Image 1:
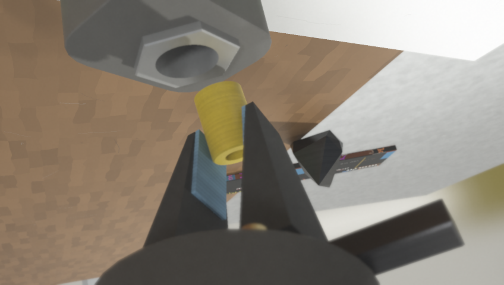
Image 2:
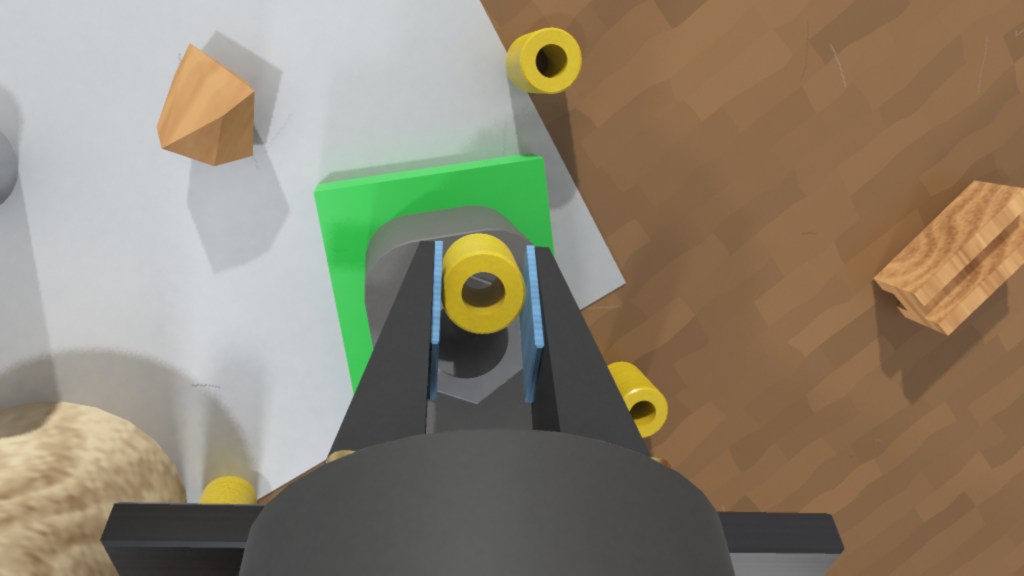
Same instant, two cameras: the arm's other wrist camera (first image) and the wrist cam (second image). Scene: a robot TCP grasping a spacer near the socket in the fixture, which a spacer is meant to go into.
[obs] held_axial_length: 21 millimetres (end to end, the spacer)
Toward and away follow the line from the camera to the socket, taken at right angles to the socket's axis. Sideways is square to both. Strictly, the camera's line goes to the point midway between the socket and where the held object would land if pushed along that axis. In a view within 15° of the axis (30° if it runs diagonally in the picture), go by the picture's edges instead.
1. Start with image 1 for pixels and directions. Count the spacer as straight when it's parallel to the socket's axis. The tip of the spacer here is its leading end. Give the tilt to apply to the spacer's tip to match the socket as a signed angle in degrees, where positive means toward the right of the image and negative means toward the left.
+6°
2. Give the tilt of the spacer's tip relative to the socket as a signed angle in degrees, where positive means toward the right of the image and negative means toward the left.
-6°
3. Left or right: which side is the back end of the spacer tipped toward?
Right
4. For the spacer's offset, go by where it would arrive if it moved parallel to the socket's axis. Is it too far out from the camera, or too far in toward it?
Too far out from the camera, 15 mm.
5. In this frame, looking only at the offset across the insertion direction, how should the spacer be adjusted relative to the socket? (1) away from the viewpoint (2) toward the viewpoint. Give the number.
2
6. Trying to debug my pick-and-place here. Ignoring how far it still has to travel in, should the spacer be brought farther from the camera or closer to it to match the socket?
Closer
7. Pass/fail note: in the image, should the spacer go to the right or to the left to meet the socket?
To the left
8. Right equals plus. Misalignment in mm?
7 mm
